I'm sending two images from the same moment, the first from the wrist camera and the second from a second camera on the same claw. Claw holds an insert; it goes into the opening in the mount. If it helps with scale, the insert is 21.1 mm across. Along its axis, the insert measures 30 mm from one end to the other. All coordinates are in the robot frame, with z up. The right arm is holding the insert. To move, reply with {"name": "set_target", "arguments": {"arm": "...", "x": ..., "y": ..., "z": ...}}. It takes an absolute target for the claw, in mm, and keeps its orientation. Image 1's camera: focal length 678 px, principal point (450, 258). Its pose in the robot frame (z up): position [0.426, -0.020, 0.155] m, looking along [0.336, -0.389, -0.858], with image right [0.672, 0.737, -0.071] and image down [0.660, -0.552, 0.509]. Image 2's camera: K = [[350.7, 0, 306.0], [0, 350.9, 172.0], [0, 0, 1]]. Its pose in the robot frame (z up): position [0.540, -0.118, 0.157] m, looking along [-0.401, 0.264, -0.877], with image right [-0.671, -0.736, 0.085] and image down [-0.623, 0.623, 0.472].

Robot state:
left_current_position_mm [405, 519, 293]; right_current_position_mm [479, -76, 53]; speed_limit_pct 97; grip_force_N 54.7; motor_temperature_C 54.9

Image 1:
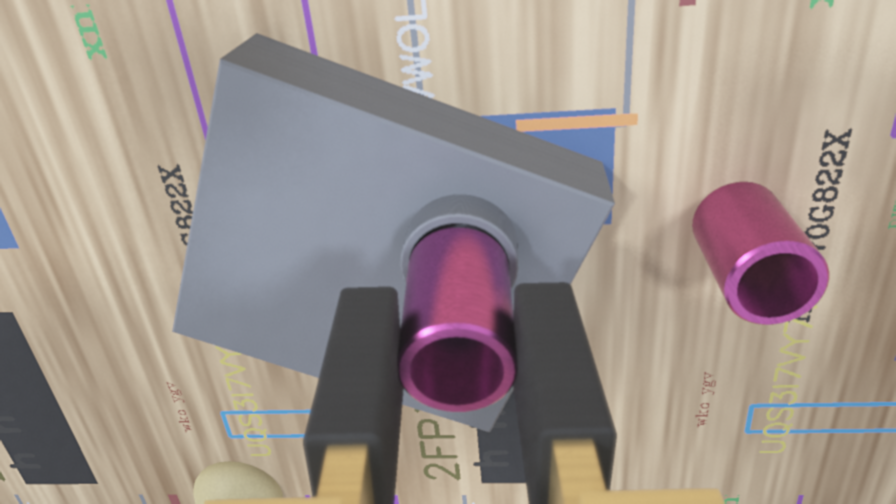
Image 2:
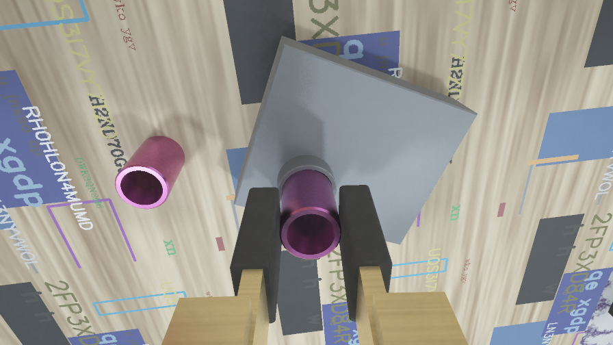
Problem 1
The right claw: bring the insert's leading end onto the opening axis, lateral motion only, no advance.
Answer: {"name": "set_target", "arguments": {"arm": "right", "x": 479, "y": -76, "z": 53}}
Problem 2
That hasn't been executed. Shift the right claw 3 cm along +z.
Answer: {"name": "set_target", "arguments": {"arm": "right", "x": 479, "y": -76, "z": 83}}
